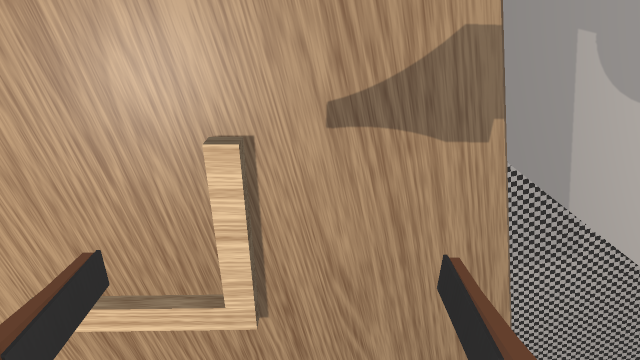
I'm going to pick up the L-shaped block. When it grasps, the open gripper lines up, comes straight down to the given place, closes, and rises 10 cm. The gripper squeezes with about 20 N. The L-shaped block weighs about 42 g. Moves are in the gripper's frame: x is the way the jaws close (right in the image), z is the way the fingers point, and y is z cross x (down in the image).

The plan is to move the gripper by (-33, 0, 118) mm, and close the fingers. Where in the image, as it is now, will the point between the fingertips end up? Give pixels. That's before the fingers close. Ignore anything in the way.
(236, 136)

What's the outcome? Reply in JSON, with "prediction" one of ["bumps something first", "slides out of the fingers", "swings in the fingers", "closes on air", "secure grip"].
{"prediction": "secure grip"}

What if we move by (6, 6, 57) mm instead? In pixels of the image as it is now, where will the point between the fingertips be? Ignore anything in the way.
(301, 197)

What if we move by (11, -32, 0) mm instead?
(315, 161)

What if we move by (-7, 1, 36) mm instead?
(265, 210)

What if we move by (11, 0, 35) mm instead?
(313, 209)

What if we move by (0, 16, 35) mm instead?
(284, 246)

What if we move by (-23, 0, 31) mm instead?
(217, 213)

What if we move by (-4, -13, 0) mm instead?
(257, 229)

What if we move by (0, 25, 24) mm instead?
(282, 283)
